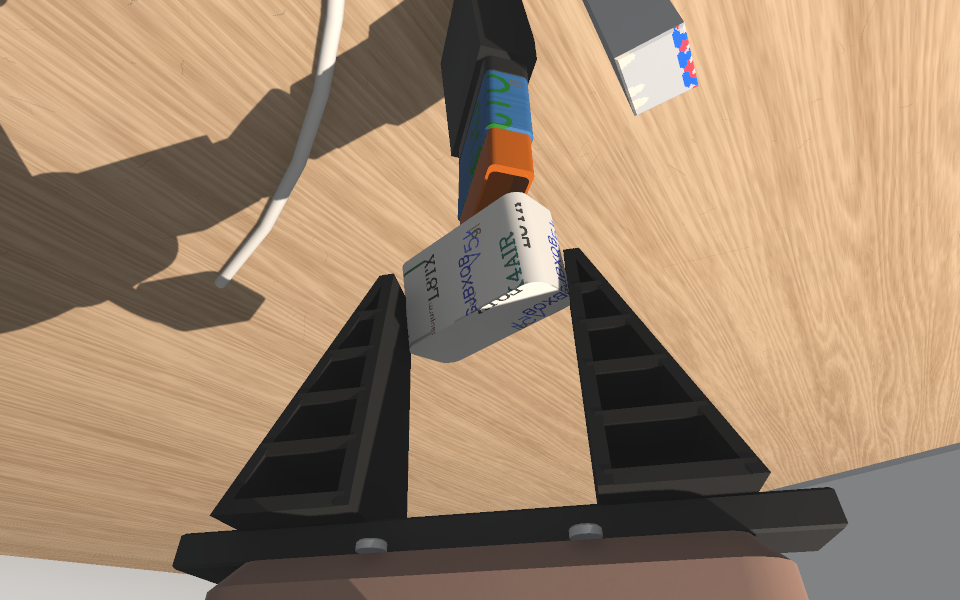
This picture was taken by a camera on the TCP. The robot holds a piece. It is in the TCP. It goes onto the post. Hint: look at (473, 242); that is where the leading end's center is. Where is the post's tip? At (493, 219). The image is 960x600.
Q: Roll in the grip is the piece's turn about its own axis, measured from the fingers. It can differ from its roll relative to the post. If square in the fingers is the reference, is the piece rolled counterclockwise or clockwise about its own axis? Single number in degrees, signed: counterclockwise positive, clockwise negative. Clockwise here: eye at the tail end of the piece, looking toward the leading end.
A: 31

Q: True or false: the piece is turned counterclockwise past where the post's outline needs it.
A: False

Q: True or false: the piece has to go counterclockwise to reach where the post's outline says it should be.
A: True.

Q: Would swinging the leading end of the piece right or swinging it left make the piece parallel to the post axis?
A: Right

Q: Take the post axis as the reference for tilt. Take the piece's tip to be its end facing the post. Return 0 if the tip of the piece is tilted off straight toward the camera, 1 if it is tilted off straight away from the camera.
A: 0

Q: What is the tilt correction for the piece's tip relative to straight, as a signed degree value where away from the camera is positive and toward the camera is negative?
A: +9°

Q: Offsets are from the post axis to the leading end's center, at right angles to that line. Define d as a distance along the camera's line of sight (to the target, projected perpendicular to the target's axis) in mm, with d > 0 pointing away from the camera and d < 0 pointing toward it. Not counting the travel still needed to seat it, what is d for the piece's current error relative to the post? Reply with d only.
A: -4.9

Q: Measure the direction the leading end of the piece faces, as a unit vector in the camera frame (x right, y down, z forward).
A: [-0.14, -0.86, 0.48]

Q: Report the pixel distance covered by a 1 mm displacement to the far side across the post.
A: 2.7

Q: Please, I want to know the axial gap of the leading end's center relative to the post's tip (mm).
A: 13.3

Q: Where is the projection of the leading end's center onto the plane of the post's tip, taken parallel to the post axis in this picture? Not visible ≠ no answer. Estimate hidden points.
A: (473, 205)
